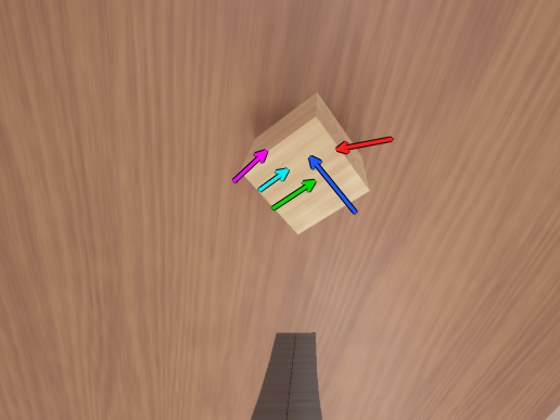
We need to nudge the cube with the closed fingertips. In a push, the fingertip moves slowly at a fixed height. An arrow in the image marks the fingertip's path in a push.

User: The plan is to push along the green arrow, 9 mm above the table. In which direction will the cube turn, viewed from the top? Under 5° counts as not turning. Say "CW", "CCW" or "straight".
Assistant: CCW
